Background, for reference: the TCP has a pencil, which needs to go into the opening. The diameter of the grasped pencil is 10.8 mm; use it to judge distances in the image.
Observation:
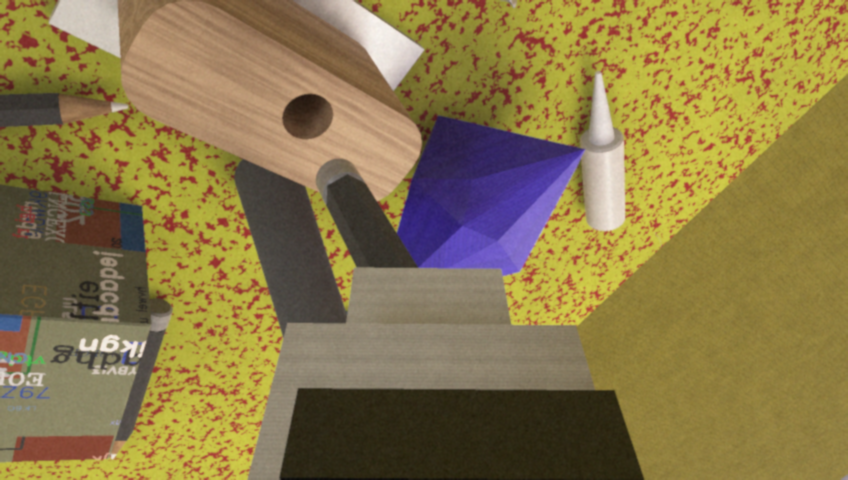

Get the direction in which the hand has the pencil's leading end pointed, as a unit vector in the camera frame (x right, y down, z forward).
[-0.34, -0.51, 0.79]
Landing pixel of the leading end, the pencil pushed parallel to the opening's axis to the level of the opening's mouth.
(315, 130)
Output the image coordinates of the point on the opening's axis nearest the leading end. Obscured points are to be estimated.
(328, 163)
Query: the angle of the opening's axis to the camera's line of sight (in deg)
32
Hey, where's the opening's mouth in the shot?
(308, 117)
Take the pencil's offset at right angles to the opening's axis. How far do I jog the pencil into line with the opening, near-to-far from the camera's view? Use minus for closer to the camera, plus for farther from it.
-4.7 mm
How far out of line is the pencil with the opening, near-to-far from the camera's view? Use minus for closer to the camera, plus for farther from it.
+4.7 mm
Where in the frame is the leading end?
(336, 176)
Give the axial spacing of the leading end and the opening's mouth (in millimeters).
22.6
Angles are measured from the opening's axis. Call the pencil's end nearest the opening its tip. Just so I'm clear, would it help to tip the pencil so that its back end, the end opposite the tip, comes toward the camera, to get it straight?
No
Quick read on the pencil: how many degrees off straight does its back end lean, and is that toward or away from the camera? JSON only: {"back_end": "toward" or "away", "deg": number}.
{"back_end": "toward", "deg": 8}
